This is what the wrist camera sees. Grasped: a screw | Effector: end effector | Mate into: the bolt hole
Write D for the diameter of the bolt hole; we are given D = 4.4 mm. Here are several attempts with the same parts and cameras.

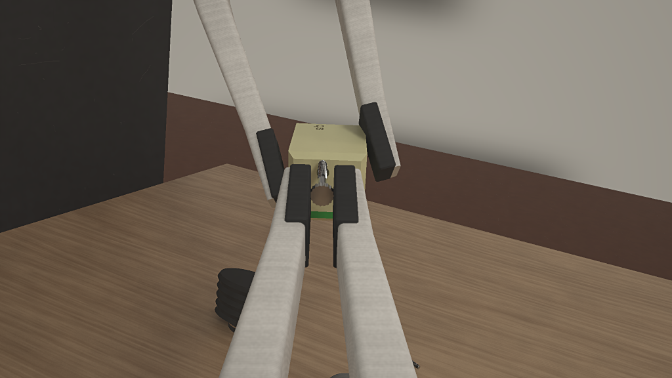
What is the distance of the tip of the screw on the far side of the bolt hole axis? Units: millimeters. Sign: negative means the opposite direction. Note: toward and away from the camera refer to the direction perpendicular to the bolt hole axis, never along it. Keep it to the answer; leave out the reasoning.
-3.7
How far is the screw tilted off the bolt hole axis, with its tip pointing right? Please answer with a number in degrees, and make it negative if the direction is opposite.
-3
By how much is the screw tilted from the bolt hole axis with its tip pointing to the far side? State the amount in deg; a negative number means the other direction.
-3
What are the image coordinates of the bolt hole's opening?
(322, 172)

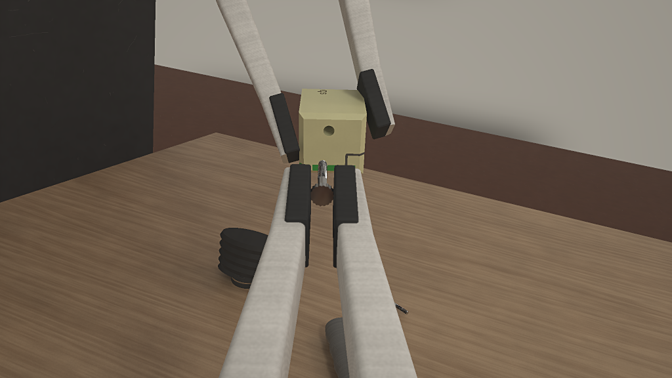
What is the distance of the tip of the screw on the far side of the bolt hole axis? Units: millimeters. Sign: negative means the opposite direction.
-2.3
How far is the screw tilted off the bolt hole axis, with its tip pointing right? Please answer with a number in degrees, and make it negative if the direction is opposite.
0
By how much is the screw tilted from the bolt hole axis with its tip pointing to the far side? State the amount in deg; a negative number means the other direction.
0
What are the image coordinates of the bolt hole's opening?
(328, 130)

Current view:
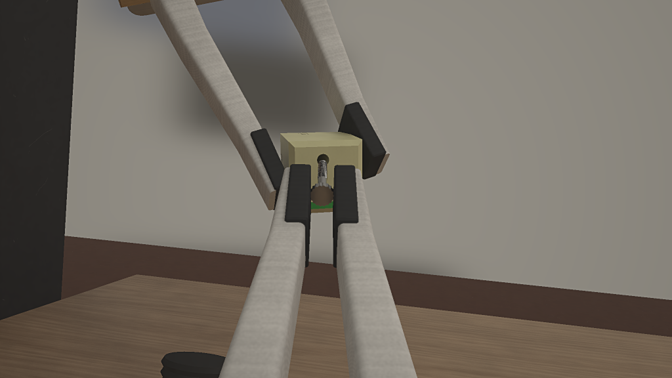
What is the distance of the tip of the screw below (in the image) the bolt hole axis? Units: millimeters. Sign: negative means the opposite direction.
-0.2
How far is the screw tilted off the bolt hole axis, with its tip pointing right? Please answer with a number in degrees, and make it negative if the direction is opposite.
10
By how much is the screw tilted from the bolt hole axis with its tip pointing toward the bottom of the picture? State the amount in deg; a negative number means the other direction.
-17
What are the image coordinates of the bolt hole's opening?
(323, 160)

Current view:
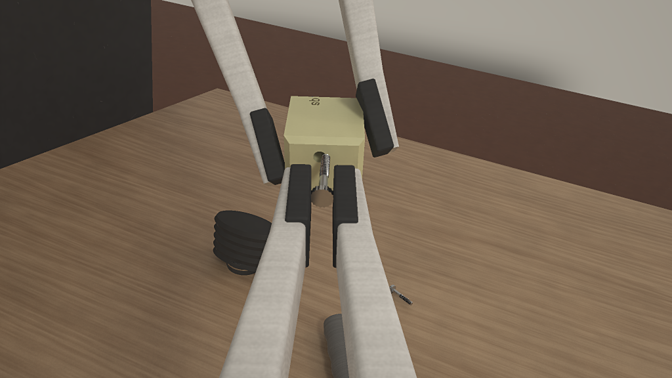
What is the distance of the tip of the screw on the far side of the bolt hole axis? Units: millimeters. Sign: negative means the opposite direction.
-0.2
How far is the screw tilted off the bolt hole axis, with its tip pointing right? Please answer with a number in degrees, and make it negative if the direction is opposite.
2
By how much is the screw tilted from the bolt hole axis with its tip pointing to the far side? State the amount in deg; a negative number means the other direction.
-3
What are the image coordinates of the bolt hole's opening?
(319, 157)

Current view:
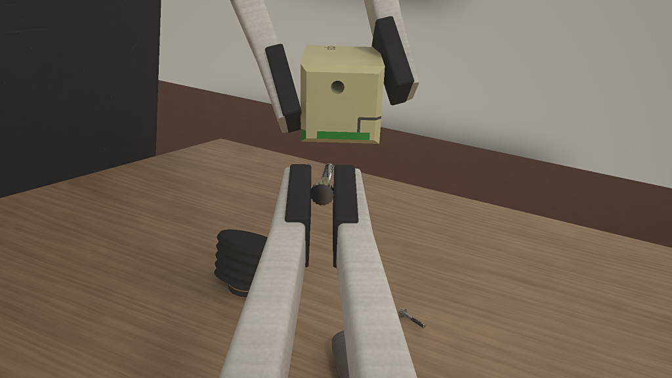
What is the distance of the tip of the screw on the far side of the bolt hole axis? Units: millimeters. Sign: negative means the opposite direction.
26.4
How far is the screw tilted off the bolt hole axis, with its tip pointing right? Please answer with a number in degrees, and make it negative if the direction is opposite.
5
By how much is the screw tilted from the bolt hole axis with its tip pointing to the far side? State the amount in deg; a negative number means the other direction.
2
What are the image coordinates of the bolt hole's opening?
(337, 87)

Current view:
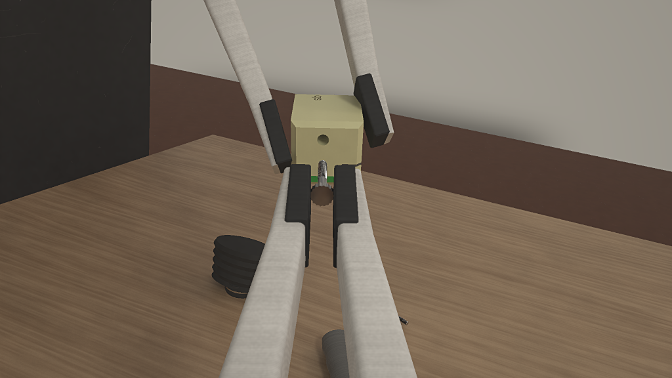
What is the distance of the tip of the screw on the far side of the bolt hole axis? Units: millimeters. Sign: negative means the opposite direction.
0.0
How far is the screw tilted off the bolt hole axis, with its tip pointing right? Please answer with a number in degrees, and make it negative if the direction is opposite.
0
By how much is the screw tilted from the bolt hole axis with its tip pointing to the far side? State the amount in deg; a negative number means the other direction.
0
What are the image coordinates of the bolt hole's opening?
(323, 140)

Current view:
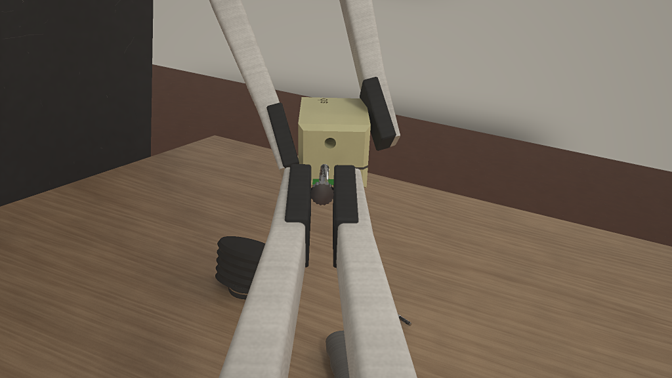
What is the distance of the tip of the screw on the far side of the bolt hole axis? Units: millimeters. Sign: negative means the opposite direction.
-0.1
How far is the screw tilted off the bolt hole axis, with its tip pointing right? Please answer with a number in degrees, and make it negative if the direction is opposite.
2
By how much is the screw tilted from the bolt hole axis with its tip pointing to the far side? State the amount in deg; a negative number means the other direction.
5
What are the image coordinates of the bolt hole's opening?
(330, 143)
